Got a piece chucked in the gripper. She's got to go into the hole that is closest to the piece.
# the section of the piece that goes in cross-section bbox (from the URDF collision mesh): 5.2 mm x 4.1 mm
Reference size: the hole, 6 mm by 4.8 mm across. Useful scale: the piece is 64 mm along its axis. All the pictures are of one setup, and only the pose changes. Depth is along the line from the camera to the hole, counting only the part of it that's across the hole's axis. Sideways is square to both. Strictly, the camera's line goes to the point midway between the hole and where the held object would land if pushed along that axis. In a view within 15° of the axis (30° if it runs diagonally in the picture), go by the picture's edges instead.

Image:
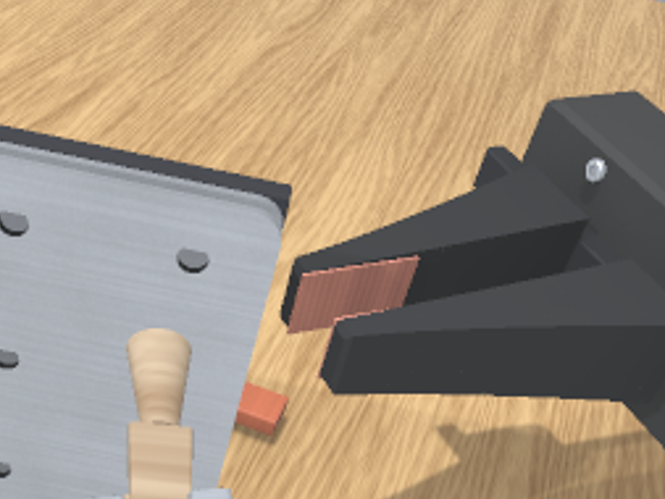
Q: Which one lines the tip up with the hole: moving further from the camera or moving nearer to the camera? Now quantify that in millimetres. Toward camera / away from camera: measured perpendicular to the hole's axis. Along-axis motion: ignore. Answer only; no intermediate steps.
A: Nearer, 4 mm
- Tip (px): [158, 334]
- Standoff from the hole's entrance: 20 mm

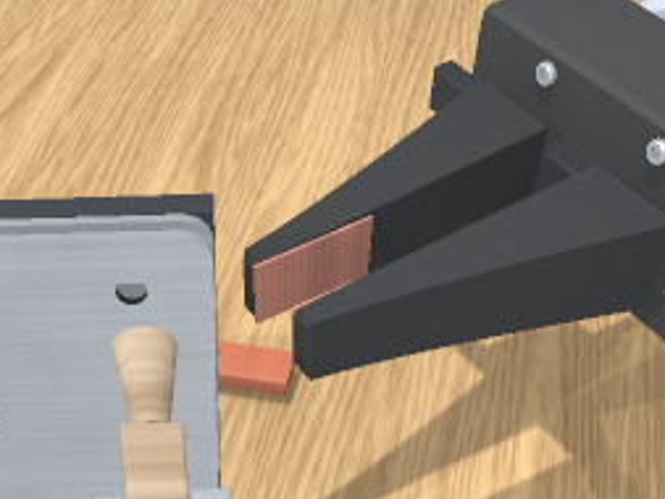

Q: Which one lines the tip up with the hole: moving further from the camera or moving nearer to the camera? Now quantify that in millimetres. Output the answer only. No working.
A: Further, 2 mm
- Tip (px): [143, 331]
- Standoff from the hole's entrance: 14 mm

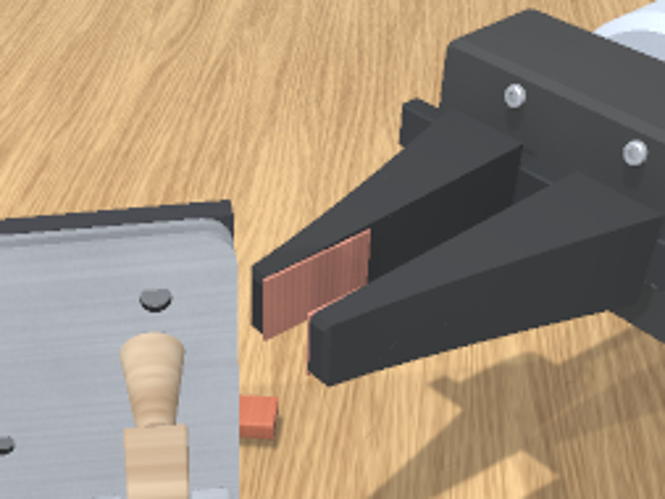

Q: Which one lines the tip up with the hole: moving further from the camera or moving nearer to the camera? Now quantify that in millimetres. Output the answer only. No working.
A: 0 mm
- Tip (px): [151, 338]
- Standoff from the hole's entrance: 13 mm

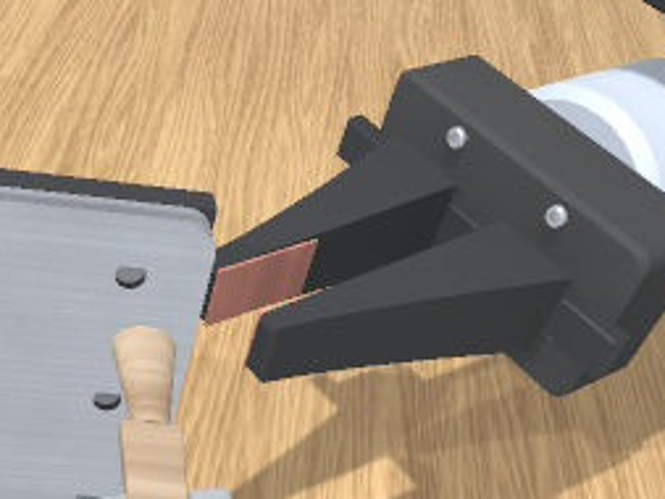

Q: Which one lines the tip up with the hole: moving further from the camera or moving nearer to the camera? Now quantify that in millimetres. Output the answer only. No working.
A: Further, 3 mm
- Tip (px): [142, 331]
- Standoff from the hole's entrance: 21 mm

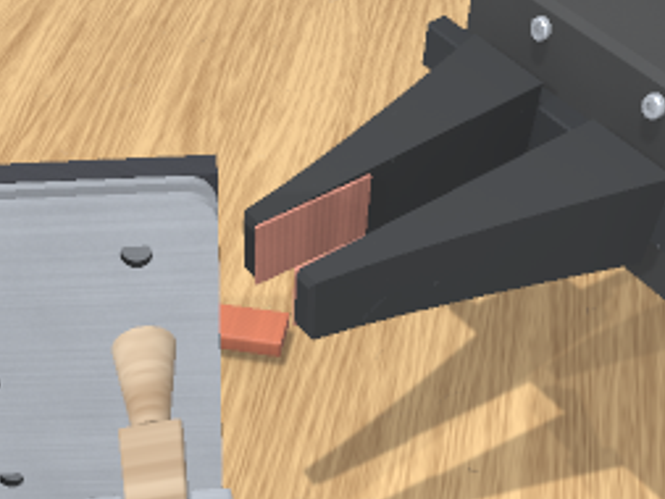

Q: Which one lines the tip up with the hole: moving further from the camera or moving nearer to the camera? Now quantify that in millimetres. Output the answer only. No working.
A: Nearer, 1 mm
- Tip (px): [142, 331]
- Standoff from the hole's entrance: 20 mm

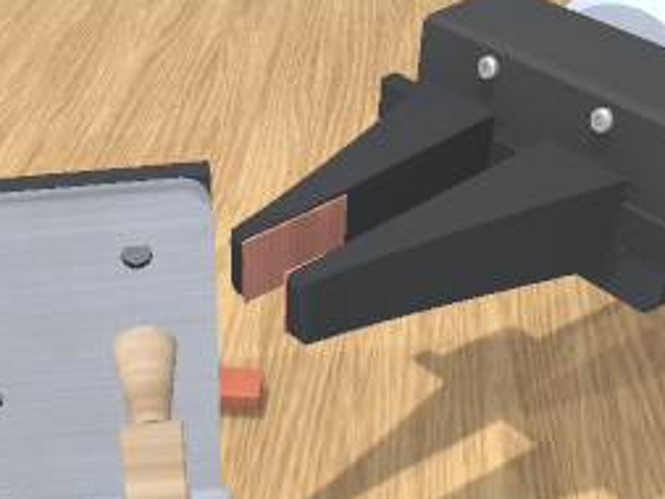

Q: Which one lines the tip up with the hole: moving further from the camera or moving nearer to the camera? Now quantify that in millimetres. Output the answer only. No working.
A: 0 mm
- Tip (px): [143, 331]
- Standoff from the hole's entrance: 26 mm

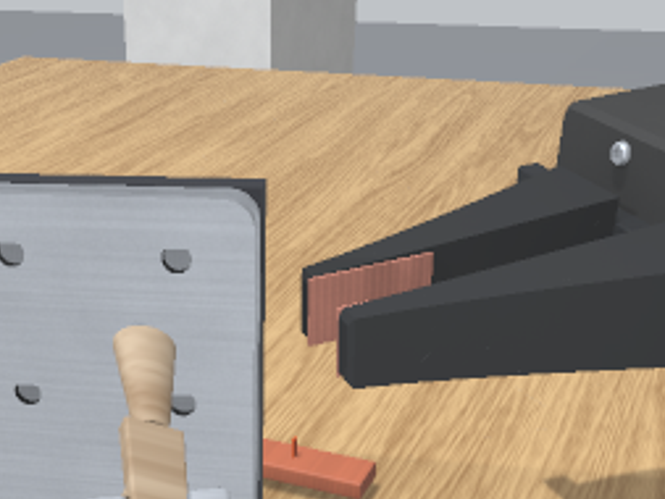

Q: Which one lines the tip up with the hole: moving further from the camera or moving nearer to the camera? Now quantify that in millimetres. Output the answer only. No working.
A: Nearer, 3 mm
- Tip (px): [143, 331]
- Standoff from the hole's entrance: 26 mm

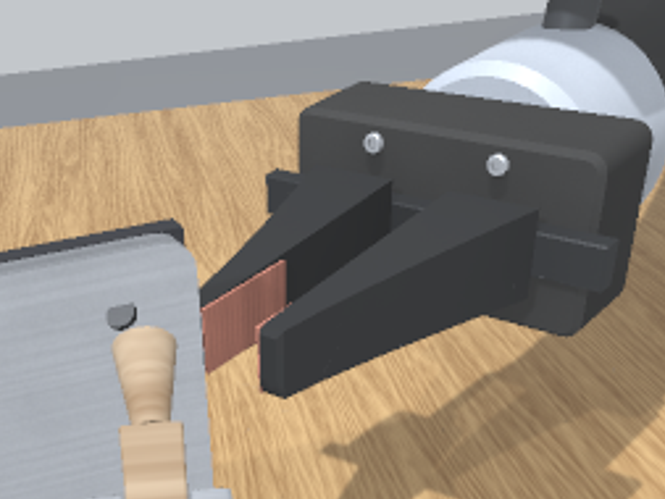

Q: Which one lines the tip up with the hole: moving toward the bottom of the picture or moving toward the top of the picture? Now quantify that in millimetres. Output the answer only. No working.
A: Down, 1 mm
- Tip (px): [143, 331]
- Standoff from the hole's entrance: 12 mm
